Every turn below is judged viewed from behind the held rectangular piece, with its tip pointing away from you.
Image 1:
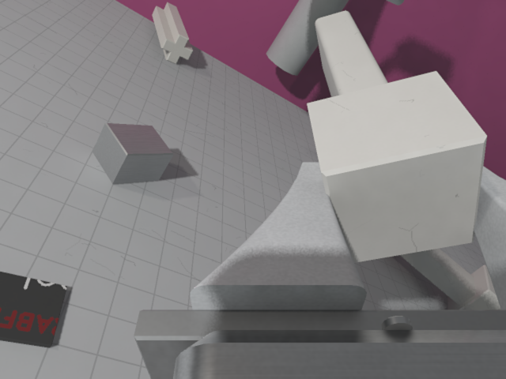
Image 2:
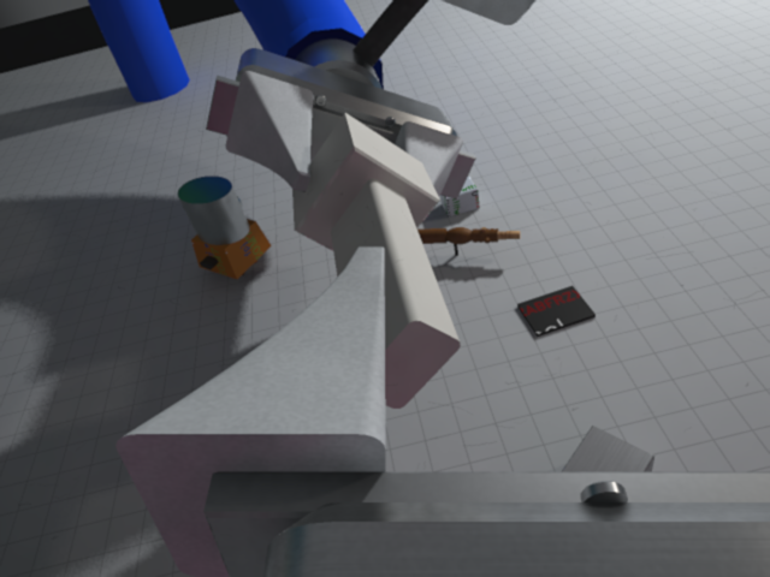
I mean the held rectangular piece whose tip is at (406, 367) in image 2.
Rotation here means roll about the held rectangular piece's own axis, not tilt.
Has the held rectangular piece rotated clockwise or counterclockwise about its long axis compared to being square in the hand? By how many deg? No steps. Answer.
Counterclockwise, 16°
